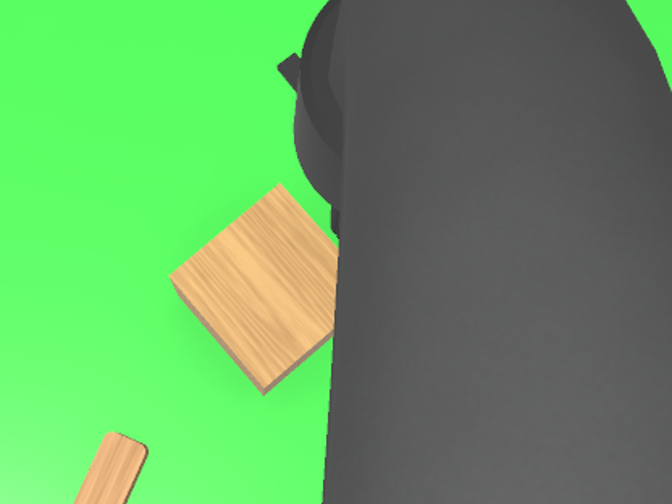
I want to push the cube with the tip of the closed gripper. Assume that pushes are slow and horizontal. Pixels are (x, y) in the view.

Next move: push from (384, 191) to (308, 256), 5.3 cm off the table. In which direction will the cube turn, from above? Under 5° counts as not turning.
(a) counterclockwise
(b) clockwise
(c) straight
c
